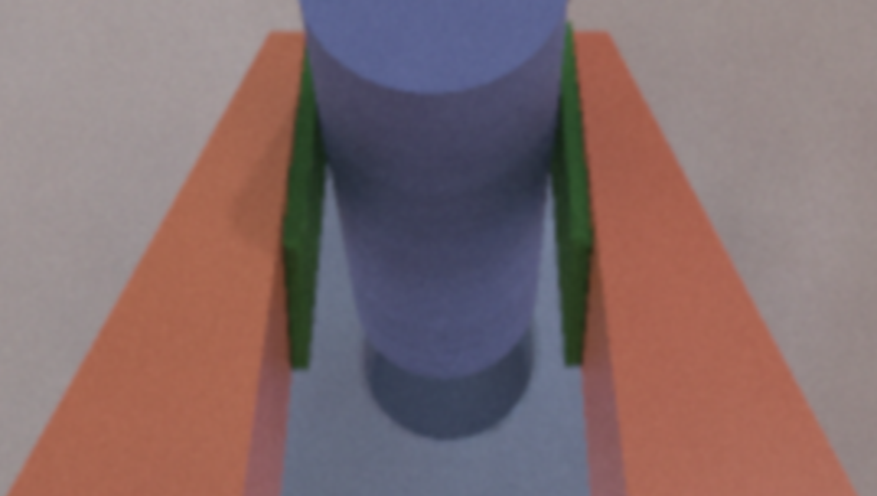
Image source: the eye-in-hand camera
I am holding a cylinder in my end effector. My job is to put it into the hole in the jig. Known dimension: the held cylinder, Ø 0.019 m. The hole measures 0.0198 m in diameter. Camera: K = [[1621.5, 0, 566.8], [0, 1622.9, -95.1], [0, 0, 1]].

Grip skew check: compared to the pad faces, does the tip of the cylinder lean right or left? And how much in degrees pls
1° right

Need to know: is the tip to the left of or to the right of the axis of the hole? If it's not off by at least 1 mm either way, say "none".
none

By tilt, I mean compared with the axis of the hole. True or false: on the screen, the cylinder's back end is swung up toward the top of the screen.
True

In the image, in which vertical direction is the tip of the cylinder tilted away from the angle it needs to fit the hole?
Down
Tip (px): (445,286)
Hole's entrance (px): (448,350)
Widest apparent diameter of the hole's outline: 174 px
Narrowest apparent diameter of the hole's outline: 169 px
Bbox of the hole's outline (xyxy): [362, 266, 534, 439]
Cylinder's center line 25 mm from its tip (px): (442,193)
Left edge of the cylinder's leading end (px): (354,285)
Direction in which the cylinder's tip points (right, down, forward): [-0.05, 0.53, 0.84]

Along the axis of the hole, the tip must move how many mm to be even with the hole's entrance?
Hard to tell when looking along the axis: probably 8 to 29 mm. A look from the side would help.
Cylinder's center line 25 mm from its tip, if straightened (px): (442,205)
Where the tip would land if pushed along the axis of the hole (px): (448,343)
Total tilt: 3°
